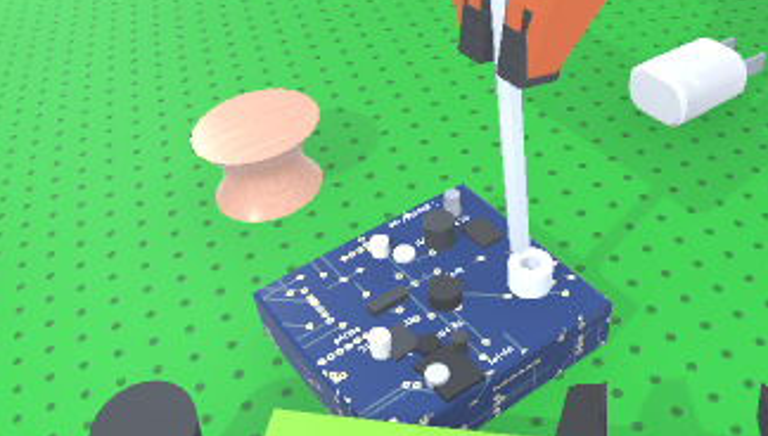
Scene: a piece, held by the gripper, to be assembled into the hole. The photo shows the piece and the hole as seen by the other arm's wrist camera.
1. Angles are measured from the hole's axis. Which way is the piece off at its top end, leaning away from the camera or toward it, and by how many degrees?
Toward the camera, 3.2°

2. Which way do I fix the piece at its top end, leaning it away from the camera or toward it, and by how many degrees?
Away from the camera, 3.2°

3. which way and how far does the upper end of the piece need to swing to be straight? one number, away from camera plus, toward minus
+3.2°

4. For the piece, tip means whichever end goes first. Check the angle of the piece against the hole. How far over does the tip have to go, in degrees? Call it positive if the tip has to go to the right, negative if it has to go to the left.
-3.5°

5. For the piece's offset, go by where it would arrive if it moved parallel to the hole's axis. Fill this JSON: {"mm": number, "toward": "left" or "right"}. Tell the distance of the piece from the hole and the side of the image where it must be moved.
{"mm": 2.3, "toward": "right"}

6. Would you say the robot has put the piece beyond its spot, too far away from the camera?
No

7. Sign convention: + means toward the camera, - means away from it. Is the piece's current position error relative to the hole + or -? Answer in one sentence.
The error is +.

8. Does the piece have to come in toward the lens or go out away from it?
out
